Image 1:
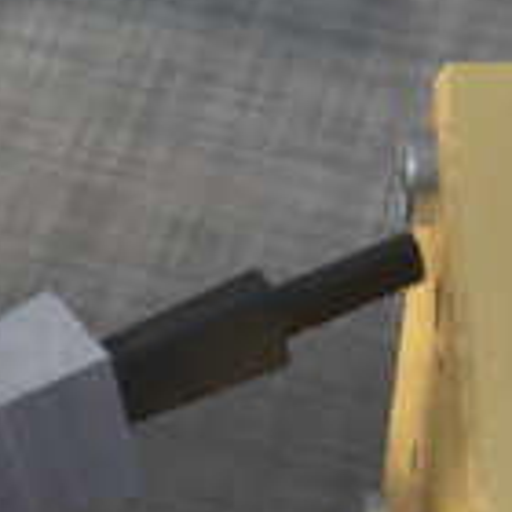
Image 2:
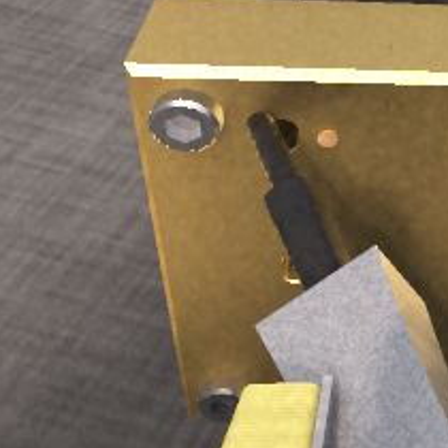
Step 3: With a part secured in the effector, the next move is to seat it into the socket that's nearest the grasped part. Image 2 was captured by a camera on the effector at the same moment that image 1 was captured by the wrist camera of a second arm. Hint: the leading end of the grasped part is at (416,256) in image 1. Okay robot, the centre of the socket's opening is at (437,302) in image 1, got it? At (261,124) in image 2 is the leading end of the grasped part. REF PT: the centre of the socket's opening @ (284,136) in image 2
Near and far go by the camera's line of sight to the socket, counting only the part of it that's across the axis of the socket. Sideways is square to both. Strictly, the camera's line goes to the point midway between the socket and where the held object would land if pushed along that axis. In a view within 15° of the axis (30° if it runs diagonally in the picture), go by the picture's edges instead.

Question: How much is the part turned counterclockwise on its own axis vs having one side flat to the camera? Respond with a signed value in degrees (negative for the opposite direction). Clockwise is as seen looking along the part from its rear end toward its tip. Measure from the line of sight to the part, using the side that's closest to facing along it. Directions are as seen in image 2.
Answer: 12
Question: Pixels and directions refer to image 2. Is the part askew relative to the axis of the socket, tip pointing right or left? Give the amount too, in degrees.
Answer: Left, 26°
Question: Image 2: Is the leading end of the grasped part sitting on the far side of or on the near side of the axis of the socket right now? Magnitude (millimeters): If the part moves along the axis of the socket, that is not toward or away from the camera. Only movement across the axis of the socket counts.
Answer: Near side, 2.4 mm
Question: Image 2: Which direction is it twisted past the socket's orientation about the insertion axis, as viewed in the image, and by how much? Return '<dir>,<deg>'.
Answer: counterclockwise,24
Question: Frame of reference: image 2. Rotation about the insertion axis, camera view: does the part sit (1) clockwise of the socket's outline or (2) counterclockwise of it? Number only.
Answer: 2
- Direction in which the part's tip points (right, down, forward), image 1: [0.90, -0.38, 0.23]
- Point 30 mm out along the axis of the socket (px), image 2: (212,414)
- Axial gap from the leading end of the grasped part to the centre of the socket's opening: 1.6 mm
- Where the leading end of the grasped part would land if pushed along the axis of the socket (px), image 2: (264,113)
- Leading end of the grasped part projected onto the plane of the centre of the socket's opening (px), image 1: (440,256)
